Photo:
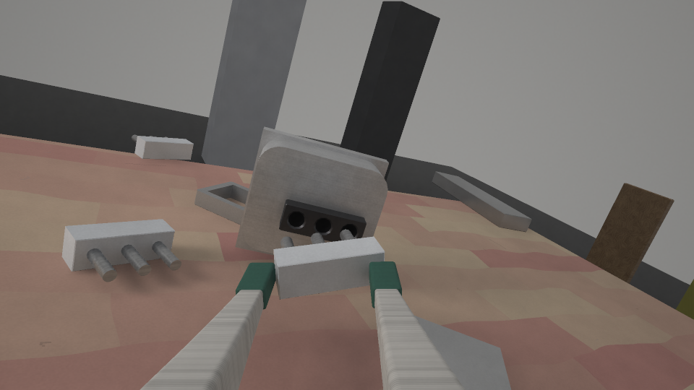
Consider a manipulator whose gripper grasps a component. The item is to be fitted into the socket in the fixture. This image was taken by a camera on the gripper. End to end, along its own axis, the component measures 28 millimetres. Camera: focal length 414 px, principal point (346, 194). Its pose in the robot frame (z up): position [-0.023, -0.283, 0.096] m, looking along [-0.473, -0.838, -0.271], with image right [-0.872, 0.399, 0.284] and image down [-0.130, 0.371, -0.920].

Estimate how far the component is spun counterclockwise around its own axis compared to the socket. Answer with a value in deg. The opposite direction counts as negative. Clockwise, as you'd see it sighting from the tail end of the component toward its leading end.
17
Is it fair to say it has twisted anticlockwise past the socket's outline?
Yes
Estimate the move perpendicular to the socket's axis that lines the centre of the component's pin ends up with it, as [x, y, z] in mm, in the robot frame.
[-3.5, 1.2, 0.0]
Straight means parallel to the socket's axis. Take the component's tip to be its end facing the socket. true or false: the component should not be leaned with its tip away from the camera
false
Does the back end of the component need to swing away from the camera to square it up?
No
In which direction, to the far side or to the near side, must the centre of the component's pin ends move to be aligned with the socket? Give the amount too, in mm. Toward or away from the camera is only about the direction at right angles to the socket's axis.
1.4 mm to the far side
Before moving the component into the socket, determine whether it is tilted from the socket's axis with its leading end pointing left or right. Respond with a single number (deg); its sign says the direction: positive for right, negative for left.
-9
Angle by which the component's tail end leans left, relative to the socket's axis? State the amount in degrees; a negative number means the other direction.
-9
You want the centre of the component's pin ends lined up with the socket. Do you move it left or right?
Right
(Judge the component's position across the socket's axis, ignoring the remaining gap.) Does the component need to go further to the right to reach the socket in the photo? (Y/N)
Y
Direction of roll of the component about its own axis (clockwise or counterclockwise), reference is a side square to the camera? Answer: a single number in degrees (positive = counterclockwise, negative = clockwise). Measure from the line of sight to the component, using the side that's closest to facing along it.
-20
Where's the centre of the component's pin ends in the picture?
(316, 238)
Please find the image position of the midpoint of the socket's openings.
(323, 226)
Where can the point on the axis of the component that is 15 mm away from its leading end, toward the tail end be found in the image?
(324, 256)
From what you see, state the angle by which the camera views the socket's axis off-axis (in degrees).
23
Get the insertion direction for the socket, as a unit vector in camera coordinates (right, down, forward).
[-0.11, -0.31, 0.94]
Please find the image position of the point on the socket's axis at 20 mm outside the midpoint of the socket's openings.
(326, 246)
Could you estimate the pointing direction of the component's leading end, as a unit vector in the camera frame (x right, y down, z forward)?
[-0.27, -0.36, 0.90]
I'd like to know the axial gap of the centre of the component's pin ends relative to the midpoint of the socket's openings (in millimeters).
14.4
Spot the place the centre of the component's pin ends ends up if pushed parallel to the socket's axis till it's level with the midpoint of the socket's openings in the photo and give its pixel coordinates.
(315, 224)
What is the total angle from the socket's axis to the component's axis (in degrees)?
10
